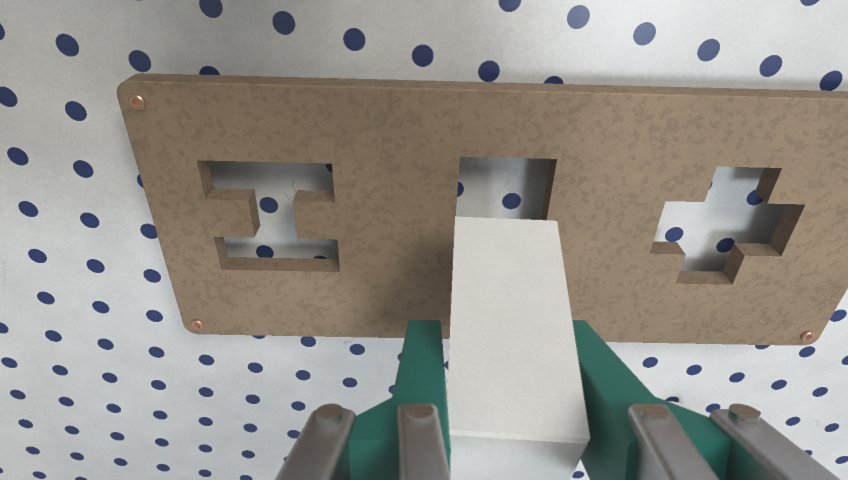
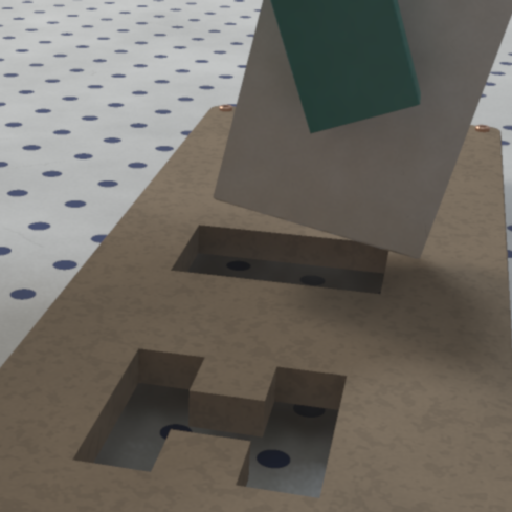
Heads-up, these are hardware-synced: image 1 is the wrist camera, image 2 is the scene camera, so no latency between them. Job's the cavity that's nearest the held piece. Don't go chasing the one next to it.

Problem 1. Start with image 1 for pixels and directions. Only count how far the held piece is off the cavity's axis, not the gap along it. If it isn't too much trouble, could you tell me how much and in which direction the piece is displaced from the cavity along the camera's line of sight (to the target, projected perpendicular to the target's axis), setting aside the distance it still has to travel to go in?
7.0 mm away from the camera

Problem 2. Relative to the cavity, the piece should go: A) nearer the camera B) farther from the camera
A

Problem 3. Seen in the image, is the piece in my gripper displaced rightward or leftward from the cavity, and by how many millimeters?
Leftward, 3.6 mm

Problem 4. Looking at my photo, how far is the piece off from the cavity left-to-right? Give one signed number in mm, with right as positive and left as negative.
-3.6 mm

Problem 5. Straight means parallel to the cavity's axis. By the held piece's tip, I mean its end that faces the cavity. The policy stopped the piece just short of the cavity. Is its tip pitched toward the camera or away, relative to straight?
Its tip is pitched toward the camera.

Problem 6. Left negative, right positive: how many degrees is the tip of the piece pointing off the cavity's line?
7°

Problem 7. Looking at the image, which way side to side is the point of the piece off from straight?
Right

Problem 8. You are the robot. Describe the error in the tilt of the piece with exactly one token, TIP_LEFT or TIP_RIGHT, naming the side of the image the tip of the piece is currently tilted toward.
TIP_RIGHT
